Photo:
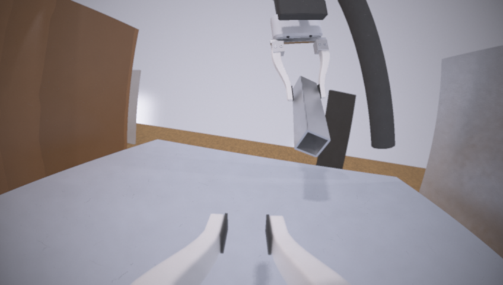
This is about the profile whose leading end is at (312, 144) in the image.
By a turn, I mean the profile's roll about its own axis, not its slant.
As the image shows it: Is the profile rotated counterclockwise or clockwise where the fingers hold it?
Clockwise
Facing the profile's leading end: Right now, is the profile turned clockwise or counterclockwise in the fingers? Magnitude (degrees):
26 degrees clockwise
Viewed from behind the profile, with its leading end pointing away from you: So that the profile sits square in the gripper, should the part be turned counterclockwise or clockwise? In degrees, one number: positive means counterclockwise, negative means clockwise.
-26
